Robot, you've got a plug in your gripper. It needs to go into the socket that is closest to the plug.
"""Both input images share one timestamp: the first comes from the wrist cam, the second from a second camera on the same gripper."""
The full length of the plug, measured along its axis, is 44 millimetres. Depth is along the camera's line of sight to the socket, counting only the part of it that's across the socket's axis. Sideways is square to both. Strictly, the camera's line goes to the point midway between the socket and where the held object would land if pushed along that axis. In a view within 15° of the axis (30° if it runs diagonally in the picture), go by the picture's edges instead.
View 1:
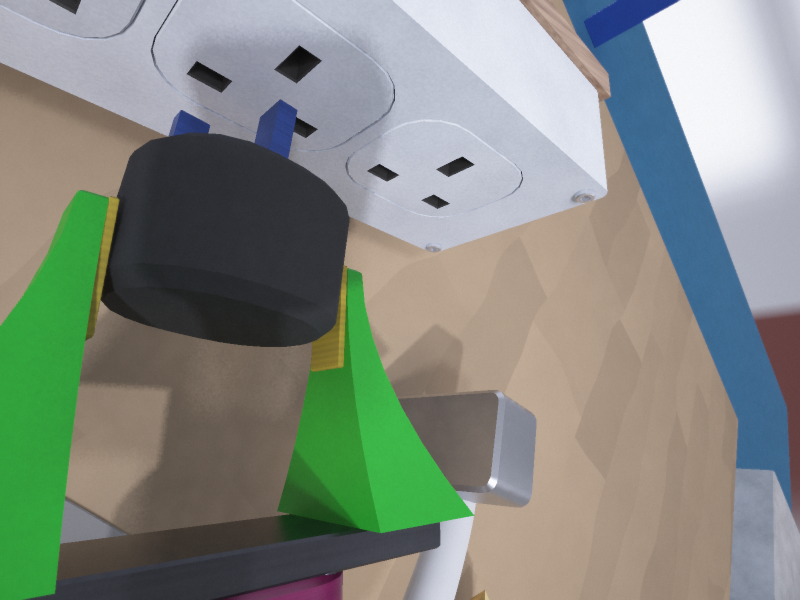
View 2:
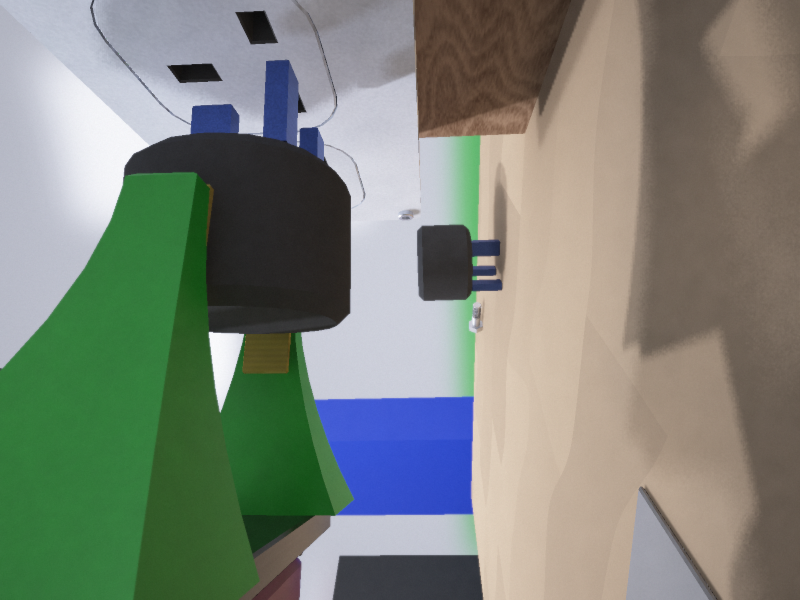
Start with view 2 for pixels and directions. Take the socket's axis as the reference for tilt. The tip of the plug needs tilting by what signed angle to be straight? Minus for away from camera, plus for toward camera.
-2.5°
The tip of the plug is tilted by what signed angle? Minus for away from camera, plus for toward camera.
+2.5°
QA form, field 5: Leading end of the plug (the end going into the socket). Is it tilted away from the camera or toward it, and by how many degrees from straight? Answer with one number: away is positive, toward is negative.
-2.5°
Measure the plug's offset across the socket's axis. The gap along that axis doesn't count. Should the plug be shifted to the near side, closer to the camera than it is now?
No
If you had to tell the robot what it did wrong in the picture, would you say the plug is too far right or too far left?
I'd say it's too far right.
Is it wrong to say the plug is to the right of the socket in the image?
No
